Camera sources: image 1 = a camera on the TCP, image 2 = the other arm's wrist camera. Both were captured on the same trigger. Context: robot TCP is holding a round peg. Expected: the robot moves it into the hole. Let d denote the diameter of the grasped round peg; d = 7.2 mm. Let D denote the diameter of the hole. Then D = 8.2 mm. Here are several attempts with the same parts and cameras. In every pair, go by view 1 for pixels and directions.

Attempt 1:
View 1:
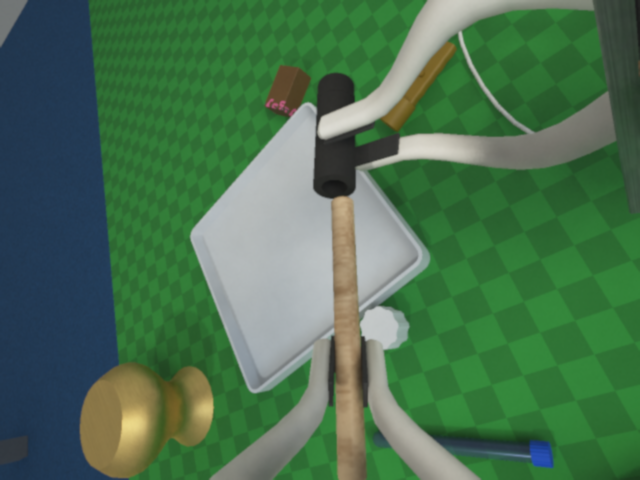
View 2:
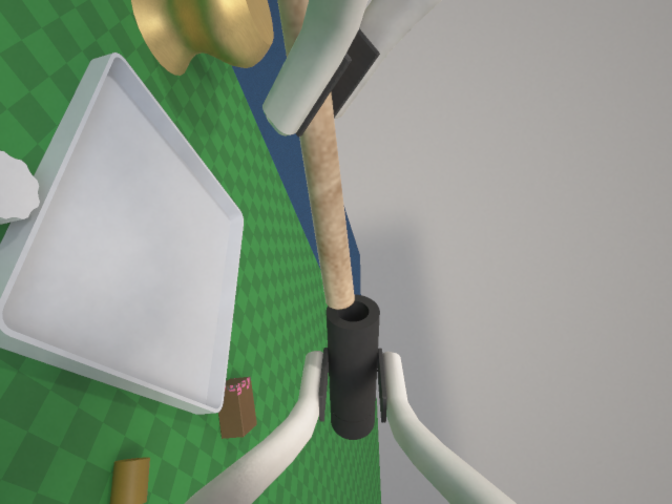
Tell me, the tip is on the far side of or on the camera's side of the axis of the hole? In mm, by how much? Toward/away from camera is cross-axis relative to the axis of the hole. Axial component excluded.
2.0 mm to the far side
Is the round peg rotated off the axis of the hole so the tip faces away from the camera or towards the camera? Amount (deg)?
5° towards
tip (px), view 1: [342, 200]

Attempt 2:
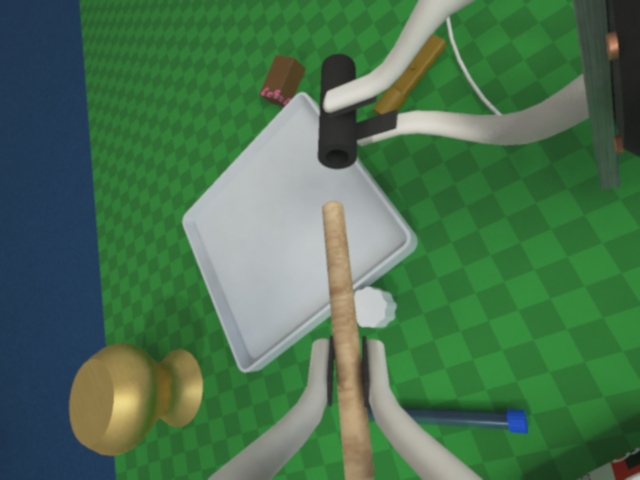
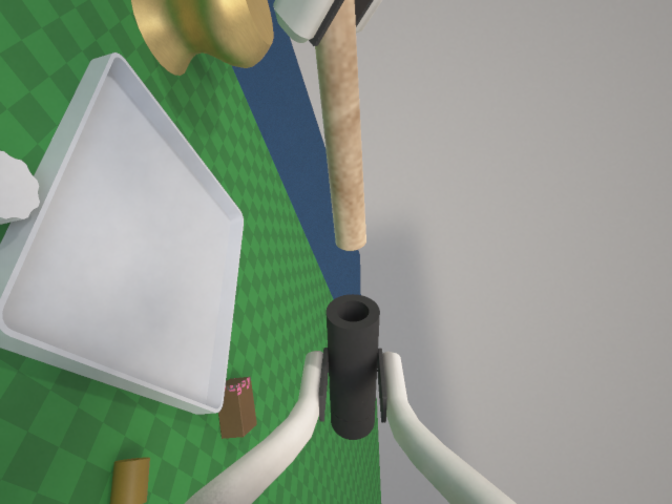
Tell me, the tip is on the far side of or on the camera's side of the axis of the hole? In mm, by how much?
1.5 mm to the far side
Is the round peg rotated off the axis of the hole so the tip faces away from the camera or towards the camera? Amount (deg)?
0°
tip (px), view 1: [332, 206]

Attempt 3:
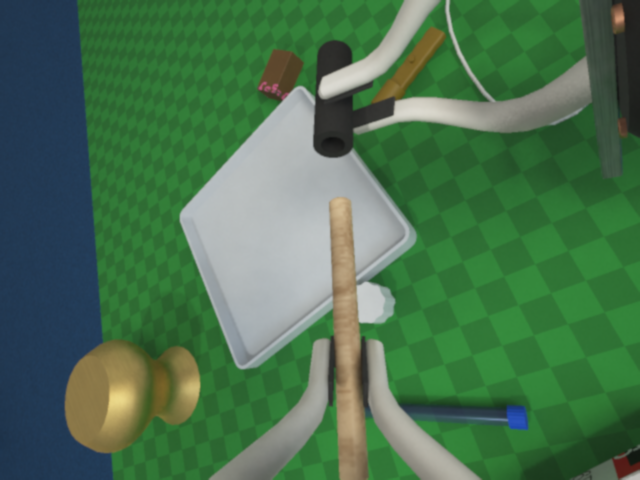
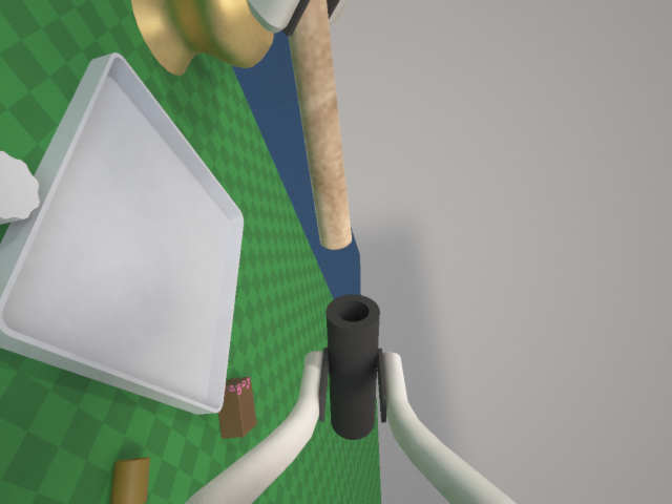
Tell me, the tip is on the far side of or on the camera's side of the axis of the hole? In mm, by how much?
2.9 mm to the far side
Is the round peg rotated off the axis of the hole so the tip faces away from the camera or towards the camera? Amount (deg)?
4° towards
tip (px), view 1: [340, 201]
